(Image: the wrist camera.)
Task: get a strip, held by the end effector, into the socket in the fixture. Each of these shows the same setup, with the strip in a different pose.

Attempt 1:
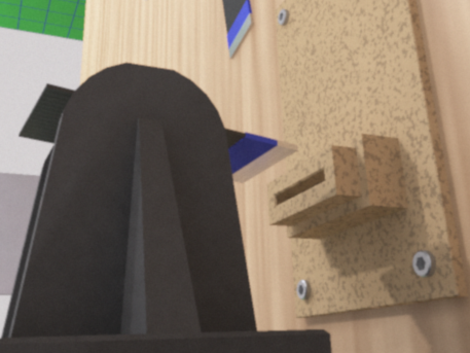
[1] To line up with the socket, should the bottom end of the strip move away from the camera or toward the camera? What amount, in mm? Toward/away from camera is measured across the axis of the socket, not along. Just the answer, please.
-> away, 3.4 mm

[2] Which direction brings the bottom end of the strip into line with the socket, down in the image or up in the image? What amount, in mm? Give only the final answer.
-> down, 3.7 mm

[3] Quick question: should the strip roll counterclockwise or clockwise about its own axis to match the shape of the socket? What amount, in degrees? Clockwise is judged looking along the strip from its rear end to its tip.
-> clockwise, 3°

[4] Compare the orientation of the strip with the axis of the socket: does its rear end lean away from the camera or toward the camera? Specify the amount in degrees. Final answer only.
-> toward, 5°

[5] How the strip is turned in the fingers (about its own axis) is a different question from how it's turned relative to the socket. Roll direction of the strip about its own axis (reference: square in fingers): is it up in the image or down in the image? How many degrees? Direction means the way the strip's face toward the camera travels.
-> up, 5°
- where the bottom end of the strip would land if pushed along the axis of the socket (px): [308, 169]
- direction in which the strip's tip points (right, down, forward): [0.86, 0.22, 0.46]

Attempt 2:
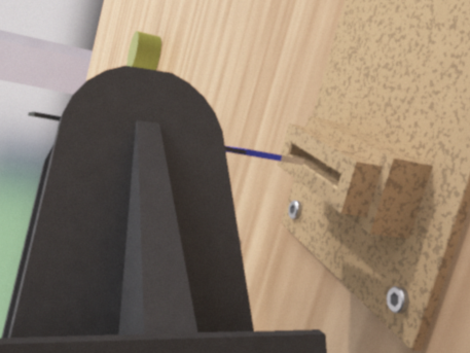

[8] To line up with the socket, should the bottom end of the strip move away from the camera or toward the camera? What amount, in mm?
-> away, 0.1 mm

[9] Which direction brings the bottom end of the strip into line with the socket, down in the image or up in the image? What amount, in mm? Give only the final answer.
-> up, 0.1 mm

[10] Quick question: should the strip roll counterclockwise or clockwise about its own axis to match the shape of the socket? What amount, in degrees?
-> clockwise, 13°

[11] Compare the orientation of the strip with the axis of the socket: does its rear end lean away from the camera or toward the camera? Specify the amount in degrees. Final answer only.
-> 0°

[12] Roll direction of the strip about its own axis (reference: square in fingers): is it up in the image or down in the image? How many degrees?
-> down, 21°
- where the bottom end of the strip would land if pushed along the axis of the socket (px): [312, 164]
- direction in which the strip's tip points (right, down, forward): [0.90, 0.18, 0.39]

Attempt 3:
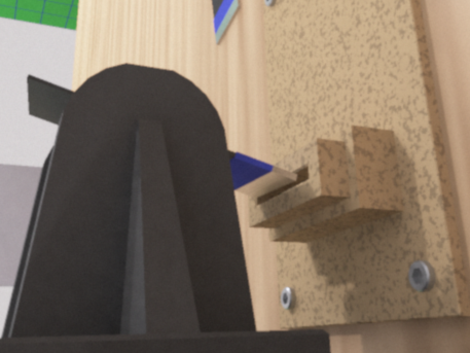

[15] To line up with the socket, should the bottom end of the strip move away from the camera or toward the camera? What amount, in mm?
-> away, 0.3 mm

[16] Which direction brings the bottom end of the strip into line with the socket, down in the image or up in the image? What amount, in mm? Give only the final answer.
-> up, 0.1 mm

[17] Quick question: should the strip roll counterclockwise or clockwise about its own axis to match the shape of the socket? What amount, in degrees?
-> counterclockwise, 6°

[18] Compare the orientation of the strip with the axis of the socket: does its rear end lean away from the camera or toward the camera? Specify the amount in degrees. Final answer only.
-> away, 8°

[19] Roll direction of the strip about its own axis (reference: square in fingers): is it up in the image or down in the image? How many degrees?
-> down, 6°
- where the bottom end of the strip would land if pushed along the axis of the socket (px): [280, 187]
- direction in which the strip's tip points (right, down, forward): [0.91, 0.36, 0.22]

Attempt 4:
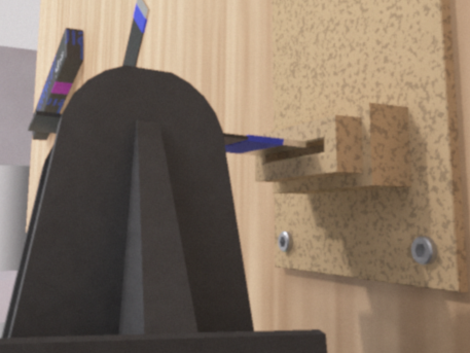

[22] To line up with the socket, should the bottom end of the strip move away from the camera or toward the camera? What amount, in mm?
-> toward, 2.2 mm

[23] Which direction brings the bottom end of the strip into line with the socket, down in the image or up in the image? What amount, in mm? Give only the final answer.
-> down, 0.3 mm

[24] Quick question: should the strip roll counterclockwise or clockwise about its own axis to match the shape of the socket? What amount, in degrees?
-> counterclockwise, 1°

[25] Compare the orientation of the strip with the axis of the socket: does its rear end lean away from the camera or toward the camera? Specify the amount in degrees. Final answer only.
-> away, 4°

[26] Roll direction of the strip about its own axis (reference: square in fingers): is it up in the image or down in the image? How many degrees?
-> down, 13°
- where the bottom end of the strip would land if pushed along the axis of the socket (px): [284, 149]
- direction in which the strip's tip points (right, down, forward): [0.91, 0.11, 0.39]

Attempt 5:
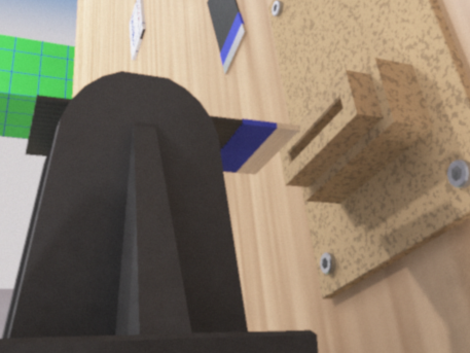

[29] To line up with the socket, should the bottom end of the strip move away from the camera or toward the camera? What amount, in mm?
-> toward, 2.0 mm

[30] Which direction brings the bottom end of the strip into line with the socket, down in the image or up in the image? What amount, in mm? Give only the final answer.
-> up, 4.2 mm

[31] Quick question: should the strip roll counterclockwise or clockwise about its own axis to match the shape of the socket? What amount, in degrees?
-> counterclockwise, 3°

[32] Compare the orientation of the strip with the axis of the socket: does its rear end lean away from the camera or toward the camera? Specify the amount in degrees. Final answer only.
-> 0°

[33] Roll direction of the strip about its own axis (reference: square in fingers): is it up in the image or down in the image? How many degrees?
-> up, 9°
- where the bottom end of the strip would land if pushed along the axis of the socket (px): [305, 154]
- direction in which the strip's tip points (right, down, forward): [0.92, 0.11, 0.39]

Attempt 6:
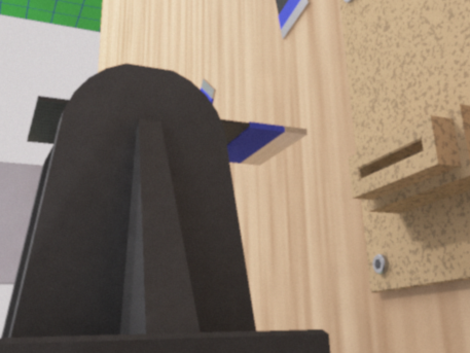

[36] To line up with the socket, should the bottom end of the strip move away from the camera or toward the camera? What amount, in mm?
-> 0.0 mm

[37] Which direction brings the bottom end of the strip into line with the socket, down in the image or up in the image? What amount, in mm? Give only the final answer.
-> 0.0 mm

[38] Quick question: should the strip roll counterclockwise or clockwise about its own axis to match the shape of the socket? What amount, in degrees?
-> 0°

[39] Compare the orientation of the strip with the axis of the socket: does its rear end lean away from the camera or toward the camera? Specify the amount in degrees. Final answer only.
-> 0°

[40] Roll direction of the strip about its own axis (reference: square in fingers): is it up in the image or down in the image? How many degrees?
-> 0°
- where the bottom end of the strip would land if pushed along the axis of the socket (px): [387, 160]
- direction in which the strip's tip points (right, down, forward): [0.91, 0.11, 0.39]

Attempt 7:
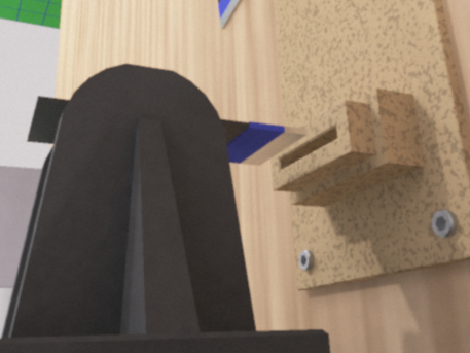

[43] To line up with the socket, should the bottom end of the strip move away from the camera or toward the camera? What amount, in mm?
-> away, 0.2 mm

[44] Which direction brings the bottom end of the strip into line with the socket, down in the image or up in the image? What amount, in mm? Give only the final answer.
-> up, 0.3 mm

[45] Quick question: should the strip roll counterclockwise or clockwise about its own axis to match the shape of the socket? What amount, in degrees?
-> 0°

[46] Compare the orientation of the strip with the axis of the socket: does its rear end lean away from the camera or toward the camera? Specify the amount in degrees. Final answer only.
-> away, 2°

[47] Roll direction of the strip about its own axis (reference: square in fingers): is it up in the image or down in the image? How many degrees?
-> 0°
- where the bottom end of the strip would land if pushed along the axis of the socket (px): [305, 151]
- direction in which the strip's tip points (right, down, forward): [0.91, 0.11, 0.39]

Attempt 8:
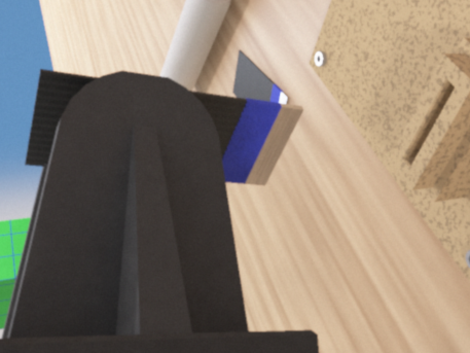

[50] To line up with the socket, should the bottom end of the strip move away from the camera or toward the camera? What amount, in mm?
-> toward, 5.6 mm

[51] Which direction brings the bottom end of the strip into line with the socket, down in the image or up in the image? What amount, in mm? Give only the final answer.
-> up, 1.8 mm

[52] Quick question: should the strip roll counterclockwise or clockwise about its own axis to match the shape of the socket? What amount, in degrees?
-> 0°

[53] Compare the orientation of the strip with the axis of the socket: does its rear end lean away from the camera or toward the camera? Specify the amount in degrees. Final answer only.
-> 0°

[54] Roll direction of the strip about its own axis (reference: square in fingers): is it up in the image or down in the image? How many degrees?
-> up, 30°
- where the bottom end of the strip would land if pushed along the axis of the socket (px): [407, 136]
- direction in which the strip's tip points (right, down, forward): [0.91, 0.11, 0.39]
